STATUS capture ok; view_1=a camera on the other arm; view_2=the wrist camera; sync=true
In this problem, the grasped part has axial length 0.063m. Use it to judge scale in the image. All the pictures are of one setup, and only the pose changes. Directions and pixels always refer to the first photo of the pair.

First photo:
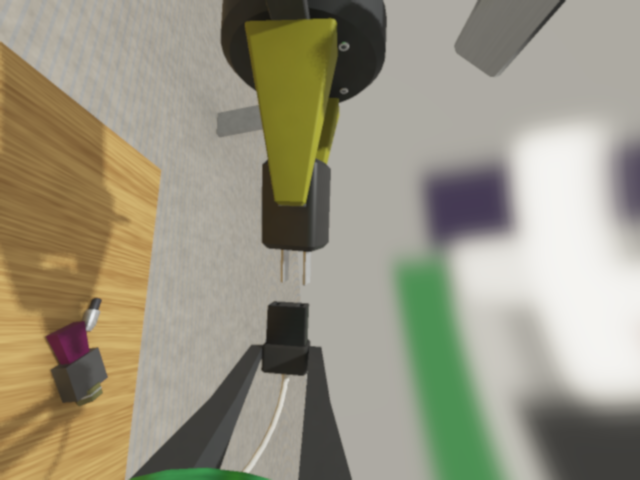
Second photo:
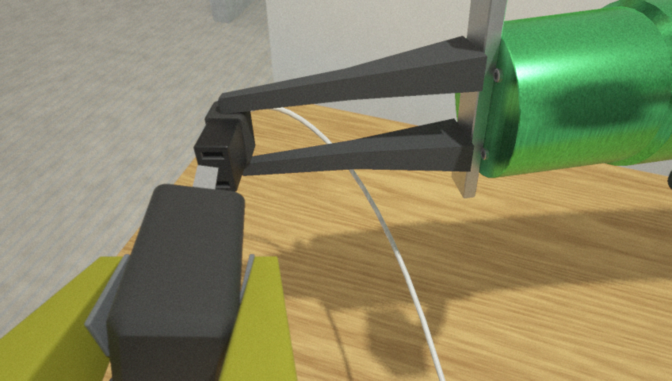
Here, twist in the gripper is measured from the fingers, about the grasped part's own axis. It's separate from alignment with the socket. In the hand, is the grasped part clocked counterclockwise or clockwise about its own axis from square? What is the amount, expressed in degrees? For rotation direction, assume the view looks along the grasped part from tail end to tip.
Clockwise, 16 degrees
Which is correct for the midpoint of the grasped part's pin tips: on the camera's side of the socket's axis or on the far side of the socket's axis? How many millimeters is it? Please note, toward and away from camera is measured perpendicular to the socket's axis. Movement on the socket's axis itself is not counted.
Camera's side, 0.7 mm

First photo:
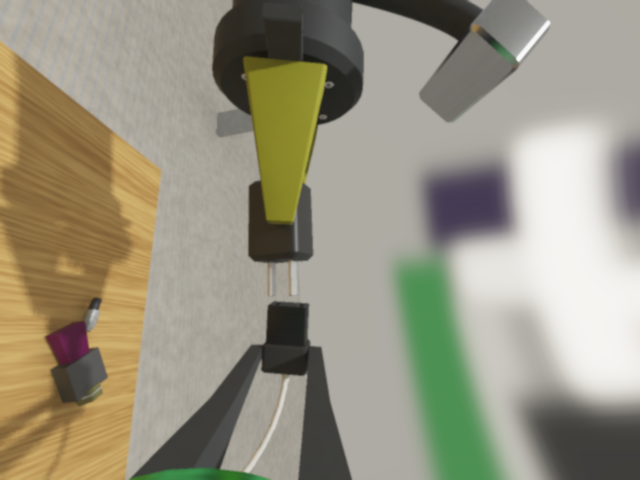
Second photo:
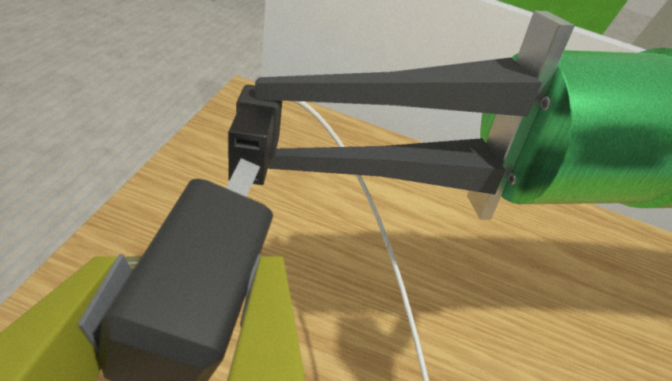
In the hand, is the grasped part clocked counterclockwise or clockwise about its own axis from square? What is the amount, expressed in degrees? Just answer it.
Clockwise, 26 degrees
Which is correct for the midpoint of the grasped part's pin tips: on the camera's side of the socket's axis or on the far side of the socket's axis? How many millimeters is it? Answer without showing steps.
Far side, 0.6 mm

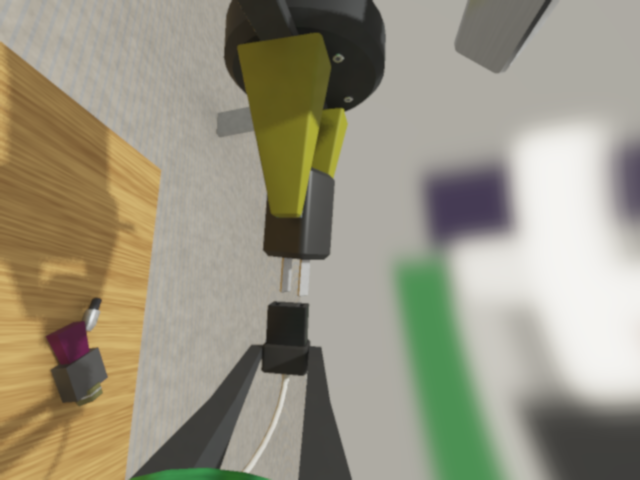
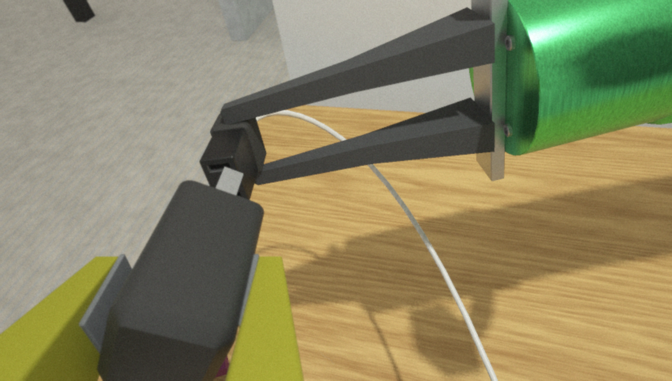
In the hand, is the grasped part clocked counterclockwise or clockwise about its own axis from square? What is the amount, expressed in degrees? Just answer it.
Clockwise, 25 degrees
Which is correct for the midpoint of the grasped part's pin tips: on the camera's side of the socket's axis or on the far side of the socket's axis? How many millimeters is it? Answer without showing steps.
Camera's side, 3.8 mm
